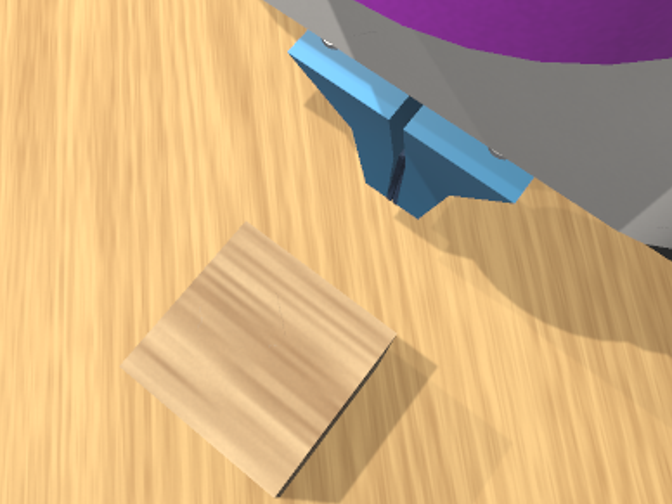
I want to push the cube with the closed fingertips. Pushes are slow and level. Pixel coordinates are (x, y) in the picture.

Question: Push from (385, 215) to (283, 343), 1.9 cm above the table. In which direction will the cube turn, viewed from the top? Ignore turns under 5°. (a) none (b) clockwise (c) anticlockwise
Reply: a
